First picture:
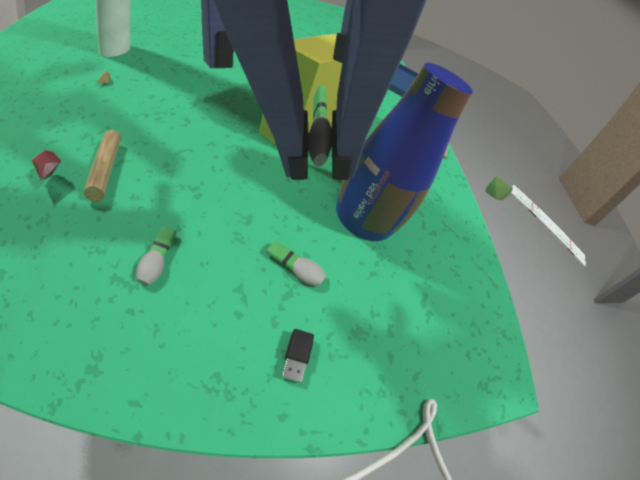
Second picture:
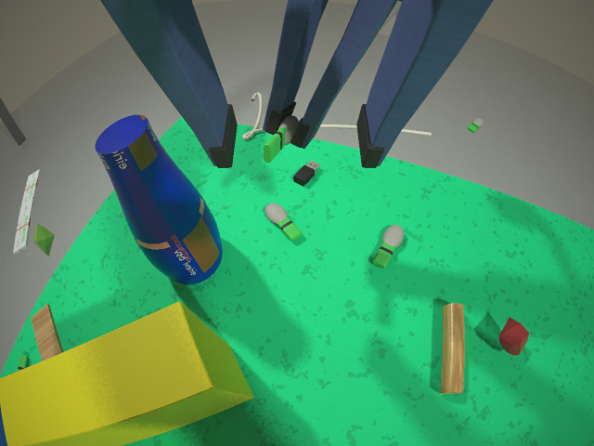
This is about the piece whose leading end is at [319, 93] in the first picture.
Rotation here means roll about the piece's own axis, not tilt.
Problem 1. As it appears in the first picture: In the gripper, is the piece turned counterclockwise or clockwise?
Clockwise
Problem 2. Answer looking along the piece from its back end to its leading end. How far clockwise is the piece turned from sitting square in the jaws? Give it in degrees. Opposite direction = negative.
15
